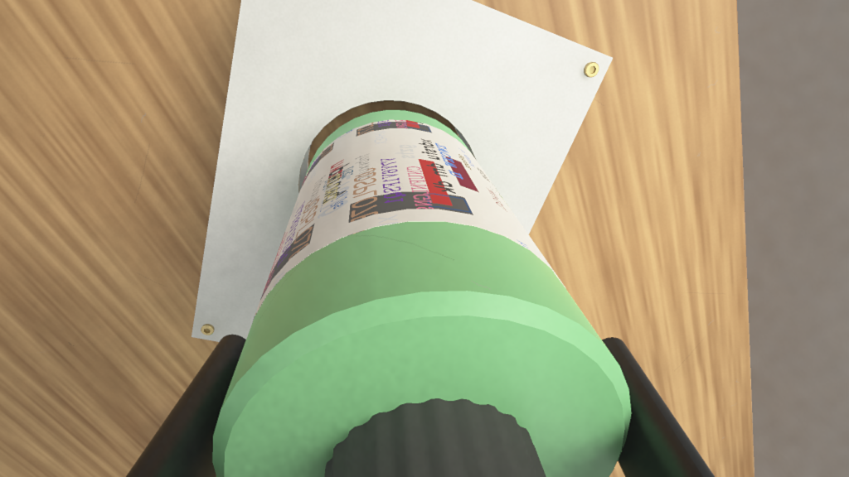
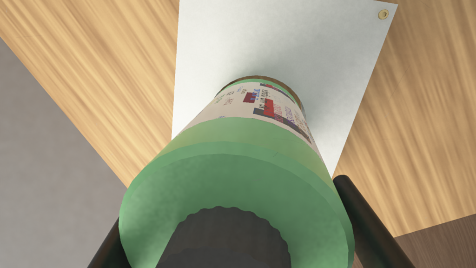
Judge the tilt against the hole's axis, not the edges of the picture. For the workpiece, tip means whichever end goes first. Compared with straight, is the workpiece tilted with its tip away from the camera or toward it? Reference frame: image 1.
It's tilted with its tip toward the camera.

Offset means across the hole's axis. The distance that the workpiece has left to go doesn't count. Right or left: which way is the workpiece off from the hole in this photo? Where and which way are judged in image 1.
It's off to the right.

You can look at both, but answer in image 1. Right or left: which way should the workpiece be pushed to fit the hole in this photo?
It should be pushed to the left.
